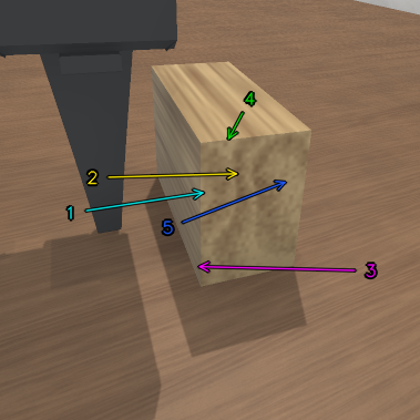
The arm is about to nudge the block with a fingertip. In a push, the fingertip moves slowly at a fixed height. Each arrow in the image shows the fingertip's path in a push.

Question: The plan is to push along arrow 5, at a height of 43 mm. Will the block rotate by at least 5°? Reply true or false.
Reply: true
